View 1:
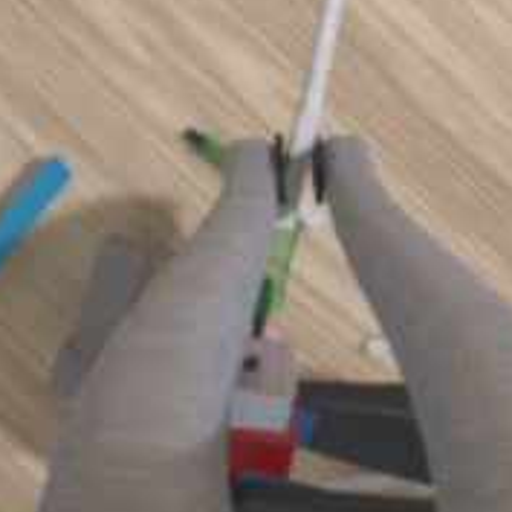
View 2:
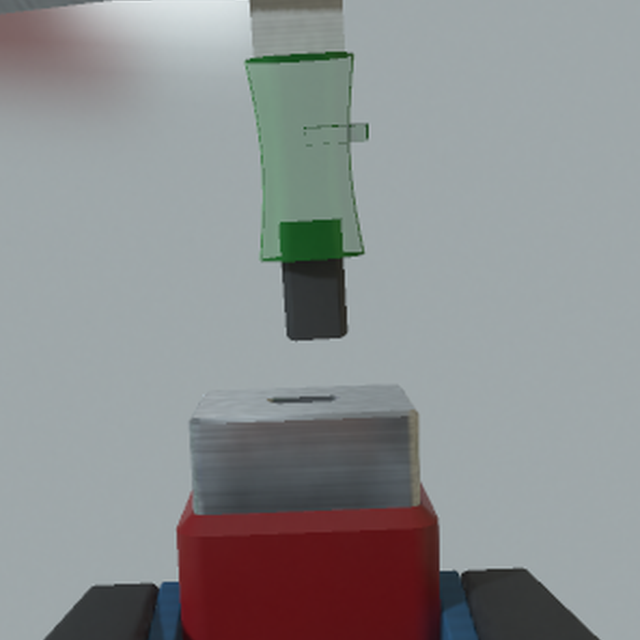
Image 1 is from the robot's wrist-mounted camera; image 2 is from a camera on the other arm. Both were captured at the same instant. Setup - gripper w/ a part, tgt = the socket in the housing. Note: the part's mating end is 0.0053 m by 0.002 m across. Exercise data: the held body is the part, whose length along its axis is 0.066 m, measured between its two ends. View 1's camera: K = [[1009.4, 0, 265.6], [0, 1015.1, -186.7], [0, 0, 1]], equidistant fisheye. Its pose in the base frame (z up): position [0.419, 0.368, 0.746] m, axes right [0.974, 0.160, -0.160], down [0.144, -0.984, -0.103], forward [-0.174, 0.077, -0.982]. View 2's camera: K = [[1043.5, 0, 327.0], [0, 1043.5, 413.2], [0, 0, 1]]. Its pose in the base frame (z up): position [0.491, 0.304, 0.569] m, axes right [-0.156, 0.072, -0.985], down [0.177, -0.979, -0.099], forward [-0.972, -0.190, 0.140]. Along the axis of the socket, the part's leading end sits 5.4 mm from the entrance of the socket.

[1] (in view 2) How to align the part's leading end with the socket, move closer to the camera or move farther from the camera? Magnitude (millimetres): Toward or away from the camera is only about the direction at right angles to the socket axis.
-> farther, 0.1 mm
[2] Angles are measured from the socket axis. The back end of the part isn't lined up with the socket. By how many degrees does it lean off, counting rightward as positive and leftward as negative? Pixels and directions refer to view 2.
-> -2°
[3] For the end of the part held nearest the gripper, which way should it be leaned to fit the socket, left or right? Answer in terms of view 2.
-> right
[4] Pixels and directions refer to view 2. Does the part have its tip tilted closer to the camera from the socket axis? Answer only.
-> no
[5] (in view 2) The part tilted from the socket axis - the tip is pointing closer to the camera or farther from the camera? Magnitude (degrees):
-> farther, 3°
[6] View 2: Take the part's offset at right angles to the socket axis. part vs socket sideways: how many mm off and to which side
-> 1.4 mm, right
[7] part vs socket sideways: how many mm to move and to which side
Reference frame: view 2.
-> 1.4 mm, left
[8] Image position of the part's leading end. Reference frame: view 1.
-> [256, 332]
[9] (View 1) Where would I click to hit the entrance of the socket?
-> [251, 361]
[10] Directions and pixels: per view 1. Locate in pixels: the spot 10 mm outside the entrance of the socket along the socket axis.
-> [259, 313]
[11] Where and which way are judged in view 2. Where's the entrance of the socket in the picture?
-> [303, 399]
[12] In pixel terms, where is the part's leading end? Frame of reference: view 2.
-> [317, 337]
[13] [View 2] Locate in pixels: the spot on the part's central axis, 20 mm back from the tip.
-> [301, 96]
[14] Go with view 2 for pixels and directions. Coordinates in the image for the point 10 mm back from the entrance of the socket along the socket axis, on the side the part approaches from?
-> [299, 284]
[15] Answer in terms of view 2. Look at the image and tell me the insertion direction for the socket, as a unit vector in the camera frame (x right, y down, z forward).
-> [0.03, 0.98, 0.17]
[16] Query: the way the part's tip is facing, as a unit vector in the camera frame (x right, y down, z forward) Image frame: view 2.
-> [0.06, 0.97, 0.23]
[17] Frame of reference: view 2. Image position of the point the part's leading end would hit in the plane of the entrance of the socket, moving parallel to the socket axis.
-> [319, 399]
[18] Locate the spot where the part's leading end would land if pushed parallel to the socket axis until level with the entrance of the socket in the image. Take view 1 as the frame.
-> [252, 357]
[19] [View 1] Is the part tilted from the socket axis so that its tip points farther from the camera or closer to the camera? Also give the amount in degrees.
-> farther, 2°
